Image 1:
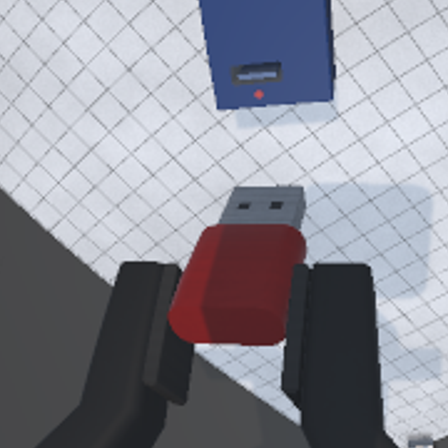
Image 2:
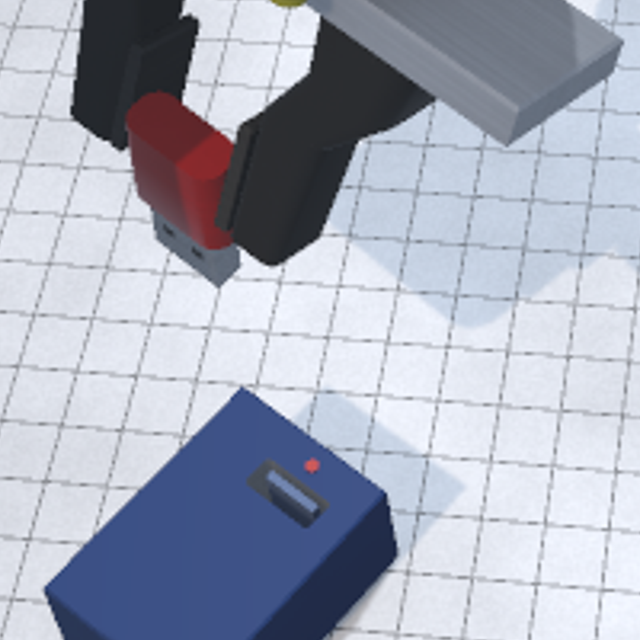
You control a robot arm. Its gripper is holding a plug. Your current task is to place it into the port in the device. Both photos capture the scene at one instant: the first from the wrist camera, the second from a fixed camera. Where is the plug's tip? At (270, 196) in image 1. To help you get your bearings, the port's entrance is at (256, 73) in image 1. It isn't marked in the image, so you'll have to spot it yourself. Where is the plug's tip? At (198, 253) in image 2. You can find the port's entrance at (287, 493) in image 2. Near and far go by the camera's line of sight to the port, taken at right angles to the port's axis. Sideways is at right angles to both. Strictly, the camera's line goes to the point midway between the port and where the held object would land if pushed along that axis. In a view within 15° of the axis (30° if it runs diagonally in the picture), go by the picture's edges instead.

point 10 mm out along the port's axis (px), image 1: (249, 89)
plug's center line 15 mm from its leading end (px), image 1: (249, 255)
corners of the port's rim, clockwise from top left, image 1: (229, 66), (280, 61), (283, 81), (232, 86)
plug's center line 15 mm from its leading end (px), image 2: (189, 194)
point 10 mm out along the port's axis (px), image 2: (278, 459)
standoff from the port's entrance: 51 mm
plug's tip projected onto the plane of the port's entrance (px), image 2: (249, 446)
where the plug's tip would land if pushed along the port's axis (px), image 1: (297, 78)

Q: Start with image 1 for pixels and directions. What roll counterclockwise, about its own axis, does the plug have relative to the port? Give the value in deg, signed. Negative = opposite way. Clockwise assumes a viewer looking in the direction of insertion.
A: 0

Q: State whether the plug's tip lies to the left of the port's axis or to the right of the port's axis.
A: right

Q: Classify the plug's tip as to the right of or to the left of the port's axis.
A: right

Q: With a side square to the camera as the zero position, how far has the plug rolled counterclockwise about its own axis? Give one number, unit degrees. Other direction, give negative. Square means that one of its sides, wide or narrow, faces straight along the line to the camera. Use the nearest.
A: 26

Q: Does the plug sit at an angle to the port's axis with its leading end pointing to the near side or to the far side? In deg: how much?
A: 3° to the near side

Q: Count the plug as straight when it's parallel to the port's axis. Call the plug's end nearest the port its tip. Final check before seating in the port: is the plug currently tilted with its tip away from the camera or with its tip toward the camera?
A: It is tilted with its tip 3° toward the camera.

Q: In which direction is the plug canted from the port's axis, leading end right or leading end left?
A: right

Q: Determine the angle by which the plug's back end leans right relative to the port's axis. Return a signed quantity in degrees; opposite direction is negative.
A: -5

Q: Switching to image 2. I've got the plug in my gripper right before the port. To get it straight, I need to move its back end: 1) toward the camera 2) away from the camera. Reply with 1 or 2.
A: 2
